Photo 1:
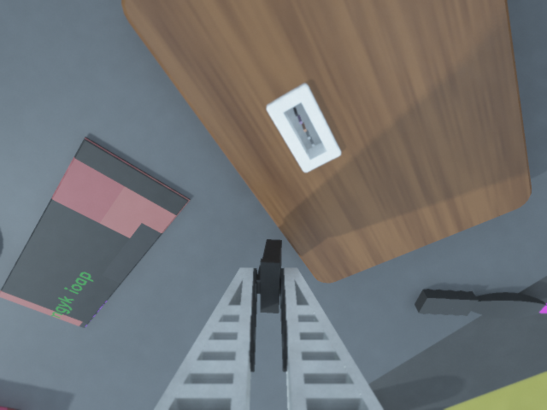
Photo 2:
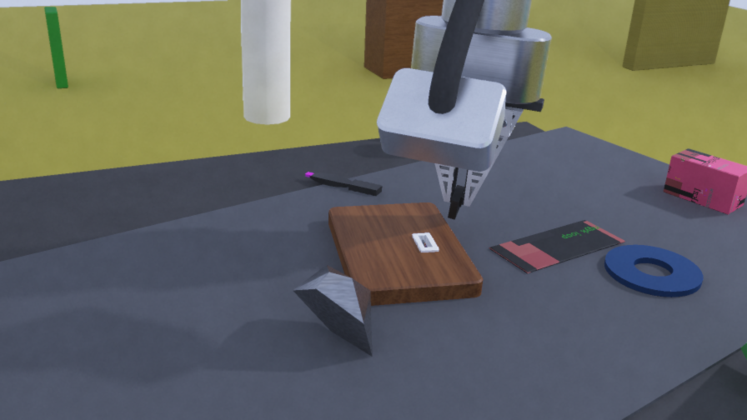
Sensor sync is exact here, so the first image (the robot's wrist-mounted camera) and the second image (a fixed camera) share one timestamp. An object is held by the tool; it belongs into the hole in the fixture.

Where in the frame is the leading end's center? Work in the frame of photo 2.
[454, 211]

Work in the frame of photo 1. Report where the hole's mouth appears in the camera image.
[305, 132]

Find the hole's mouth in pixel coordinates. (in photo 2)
[425, 241]

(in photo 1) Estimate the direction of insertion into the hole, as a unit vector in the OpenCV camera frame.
[-0.04, -0.57, 0.82]

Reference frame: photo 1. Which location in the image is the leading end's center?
[274, 260]

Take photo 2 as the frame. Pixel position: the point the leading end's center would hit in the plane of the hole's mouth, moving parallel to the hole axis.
[453, 215]

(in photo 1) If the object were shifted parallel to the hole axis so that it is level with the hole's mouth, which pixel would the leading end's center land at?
[273, 255]

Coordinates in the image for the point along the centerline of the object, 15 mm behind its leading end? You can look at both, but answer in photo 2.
[457, 194]

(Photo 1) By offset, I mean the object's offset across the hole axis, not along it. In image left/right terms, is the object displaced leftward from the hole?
Yes

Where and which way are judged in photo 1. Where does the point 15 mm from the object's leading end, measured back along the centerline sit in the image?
[270, 286]

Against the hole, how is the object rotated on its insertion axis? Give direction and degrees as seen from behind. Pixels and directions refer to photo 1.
Clockwise 30°

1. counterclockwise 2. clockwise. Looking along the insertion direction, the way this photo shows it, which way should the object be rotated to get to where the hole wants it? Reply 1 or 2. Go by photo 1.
1

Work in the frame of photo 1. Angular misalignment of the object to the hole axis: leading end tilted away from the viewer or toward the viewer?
away

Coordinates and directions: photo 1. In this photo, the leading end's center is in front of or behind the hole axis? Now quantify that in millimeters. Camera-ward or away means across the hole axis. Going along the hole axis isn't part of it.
behind, 42.0 mm

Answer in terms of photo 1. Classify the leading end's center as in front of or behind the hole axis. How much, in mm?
behind, 42.0 mm

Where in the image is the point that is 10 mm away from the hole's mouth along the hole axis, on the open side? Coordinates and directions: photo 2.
[426, 226]

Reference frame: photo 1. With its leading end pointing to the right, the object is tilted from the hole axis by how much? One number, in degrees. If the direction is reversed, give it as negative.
5

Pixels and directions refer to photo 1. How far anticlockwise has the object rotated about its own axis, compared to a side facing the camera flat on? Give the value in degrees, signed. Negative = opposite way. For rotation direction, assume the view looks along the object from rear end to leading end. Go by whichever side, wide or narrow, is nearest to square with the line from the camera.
7
